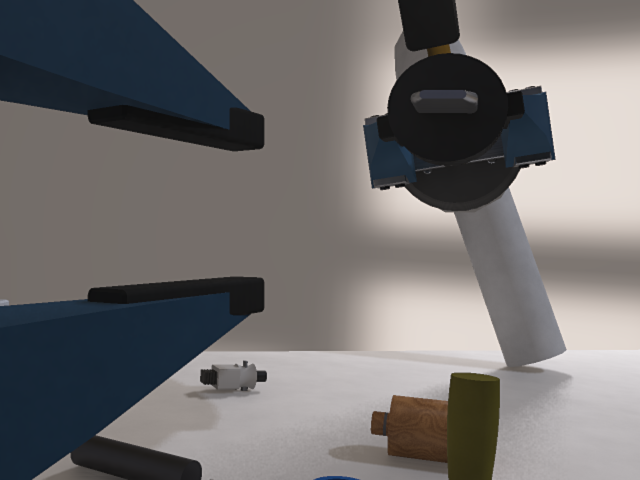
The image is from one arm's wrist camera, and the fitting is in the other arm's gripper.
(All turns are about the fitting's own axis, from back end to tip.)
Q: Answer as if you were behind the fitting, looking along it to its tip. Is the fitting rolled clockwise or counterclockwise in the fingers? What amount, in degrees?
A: counterclockwise, 10.8 deg
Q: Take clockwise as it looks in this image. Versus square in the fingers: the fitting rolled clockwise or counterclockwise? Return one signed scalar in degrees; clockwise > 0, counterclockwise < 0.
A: +10.8
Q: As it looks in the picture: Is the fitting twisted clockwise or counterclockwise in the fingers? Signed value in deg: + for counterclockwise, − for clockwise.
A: -10.8
